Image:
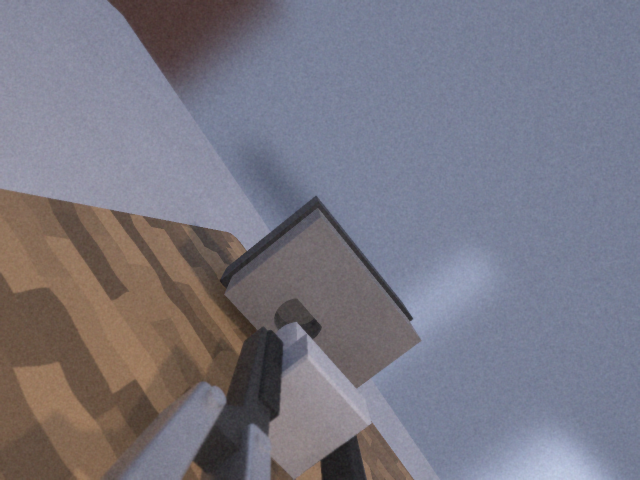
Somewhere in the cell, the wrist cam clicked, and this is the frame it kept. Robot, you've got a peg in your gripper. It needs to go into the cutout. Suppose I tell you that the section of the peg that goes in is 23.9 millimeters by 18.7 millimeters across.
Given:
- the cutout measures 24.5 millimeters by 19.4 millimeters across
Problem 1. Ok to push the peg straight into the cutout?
Yes. It's lined up and straight, so push it straight in.
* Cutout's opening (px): (298, 321)
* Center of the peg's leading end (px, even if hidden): (298, 345)
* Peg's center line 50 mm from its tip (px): (300, 418)
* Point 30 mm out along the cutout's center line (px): (299, 350)
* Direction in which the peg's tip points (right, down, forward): [-0.06, -0.23, 0.97]
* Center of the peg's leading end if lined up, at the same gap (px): (299, 346)
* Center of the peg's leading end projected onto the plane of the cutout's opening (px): (298, 321)
